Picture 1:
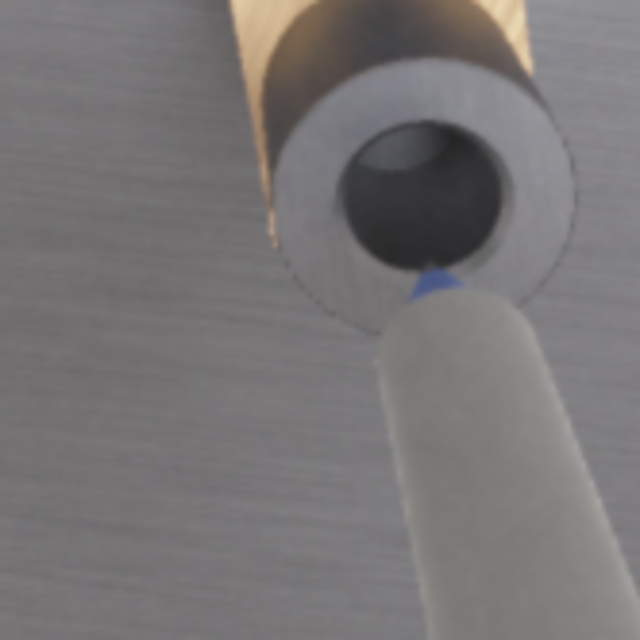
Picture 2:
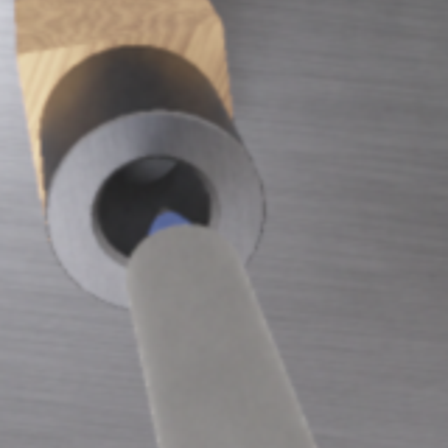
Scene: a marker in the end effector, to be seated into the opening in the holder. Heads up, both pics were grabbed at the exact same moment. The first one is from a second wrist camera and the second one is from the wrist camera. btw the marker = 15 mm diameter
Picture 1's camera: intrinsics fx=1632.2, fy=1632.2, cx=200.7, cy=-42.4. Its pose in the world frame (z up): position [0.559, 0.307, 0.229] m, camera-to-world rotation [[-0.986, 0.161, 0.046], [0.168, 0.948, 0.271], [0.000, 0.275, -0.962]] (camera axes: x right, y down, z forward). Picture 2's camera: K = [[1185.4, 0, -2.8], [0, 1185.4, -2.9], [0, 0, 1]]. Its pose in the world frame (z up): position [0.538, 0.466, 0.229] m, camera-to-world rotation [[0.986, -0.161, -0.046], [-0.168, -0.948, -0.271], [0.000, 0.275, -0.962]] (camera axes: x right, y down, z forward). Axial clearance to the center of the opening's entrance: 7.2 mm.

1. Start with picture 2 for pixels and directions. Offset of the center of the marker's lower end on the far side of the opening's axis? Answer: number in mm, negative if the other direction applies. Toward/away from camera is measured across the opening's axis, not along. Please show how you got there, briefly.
Picture 2: leading end at [164, 212], opening at [155, 215]
Picture 1: leading end at [430, 269], opening at [424, 204]
Let g be the gap along the axis, d the offset away from picture 2's camera, and s the offset to the right in picture 2
s ≈ 1.4 mm
In picture 2 it looks 0.0 mm out along the axis: 0.46 g + 0.89 d - 0.01 s = 0.0
In picture 1 it looks 6.5 mm out along the axis: 0.43 g - 0.9 d - 0.02 s = 6.5
Solving: g = 7.3 mm, d = -3.8 mm
Answer: -3.8
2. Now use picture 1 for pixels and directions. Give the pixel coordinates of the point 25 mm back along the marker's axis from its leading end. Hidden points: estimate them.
[468, 398]
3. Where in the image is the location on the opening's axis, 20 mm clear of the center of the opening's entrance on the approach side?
[452, 292]
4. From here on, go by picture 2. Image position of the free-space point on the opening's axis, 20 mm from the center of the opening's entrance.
[174, 283]
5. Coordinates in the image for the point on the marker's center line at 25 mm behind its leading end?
[192, 304]
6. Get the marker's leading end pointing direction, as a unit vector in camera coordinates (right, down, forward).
[0.00, -0.27, 0.96]
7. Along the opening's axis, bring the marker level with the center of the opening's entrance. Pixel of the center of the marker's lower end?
[157, 190]
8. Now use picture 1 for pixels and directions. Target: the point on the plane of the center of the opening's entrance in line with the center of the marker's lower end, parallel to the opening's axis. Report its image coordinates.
[421, 238]
